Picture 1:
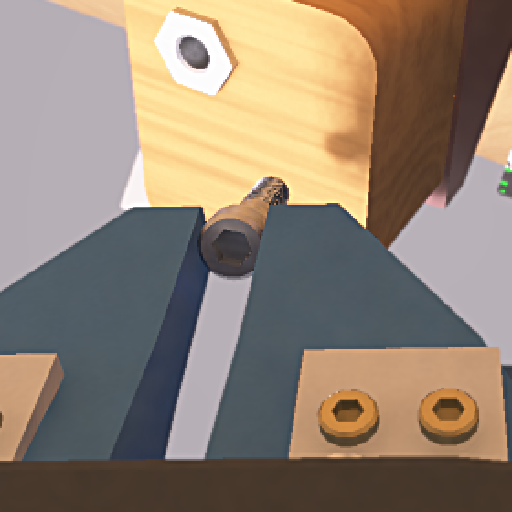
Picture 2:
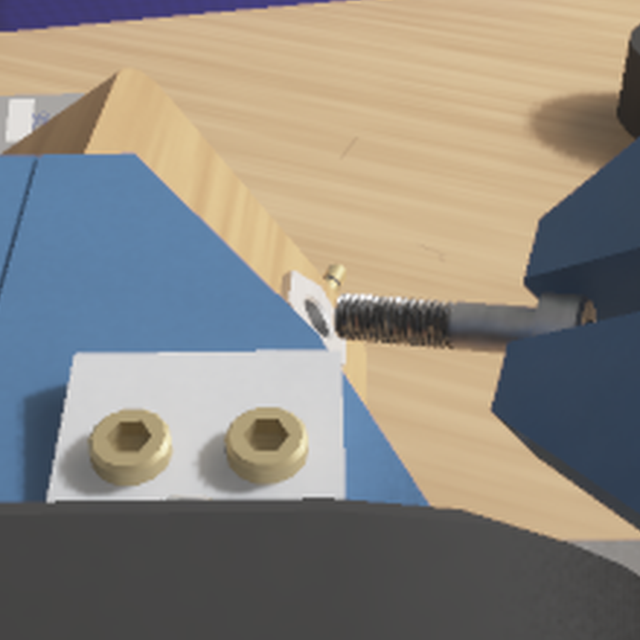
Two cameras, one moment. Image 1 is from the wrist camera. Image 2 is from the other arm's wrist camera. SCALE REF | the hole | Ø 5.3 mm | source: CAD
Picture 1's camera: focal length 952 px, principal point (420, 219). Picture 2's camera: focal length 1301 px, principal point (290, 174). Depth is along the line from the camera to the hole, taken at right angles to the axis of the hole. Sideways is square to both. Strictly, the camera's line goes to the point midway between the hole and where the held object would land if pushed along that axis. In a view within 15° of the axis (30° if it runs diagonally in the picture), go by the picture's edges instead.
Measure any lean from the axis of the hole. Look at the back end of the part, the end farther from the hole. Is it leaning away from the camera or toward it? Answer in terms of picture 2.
Toward it
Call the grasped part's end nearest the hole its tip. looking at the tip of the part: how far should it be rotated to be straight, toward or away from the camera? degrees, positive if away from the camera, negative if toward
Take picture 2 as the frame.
-6°
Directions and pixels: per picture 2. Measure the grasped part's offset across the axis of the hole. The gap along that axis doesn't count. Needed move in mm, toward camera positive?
-22.2 mm
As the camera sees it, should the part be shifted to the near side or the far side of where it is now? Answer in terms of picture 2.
the far side
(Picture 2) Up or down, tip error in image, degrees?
Up 31°
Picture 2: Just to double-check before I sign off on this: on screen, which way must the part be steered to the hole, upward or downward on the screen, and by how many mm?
Upward, 1.2 mm
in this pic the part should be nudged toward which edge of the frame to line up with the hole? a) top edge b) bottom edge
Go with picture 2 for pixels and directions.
a
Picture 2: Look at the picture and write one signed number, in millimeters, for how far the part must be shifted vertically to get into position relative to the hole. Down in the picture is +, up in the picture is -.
-1.2 mm
